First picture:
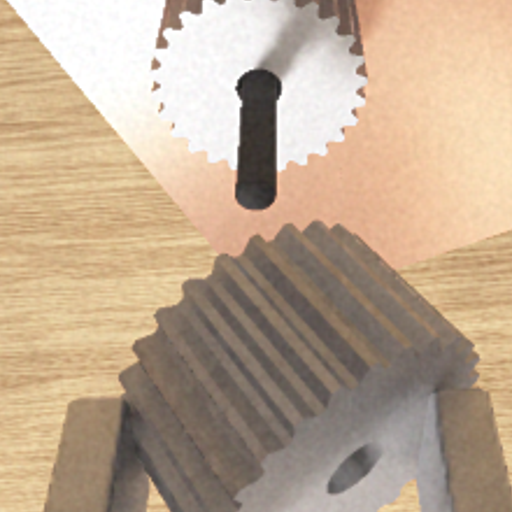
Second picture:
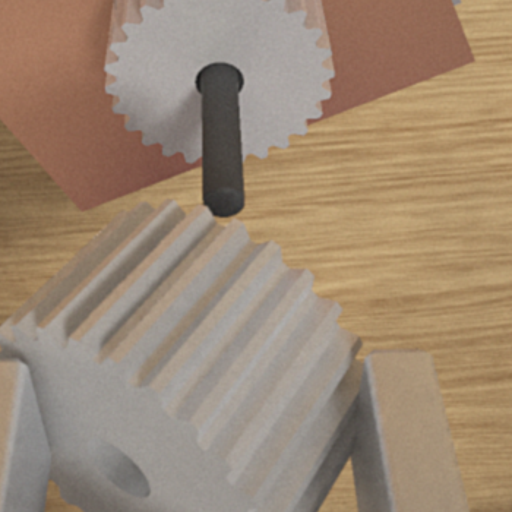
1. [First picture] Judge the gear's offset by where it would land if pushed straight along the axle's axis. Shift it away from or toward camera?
Toward

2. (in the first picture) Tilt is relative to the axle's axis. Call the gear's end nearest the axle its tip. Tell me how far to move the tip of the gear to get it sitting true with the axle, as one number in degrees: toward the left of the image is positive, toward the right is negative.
-35°

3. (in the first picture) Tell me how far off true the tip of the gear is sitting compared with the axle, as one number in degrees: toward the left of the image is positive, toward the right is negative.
35°
